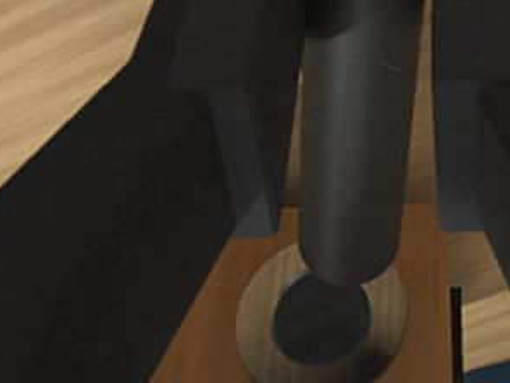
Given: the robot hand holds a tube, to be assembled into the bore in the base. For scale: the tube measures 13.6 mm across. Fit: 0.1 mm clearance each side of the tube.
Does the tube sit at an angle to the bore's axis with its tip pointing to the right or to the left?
left
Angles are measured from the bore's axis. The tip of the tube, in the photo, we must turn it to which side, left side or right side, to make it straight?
right
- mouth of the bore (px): [321, 313]
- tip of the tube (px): [349, 237]
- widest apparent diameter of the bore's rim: 102 px
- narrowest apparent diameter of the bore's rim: 90 px
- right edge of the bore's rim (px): [369, 302]
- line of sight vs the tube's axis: 33°
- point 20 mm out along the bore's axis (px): [307, 229]
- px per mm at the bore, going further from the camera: 6.7
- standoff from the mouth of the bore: 17.3 mm
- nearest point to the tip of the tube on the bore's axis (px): [309, 241]
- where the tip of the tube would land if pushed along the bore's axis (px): [358, 309]
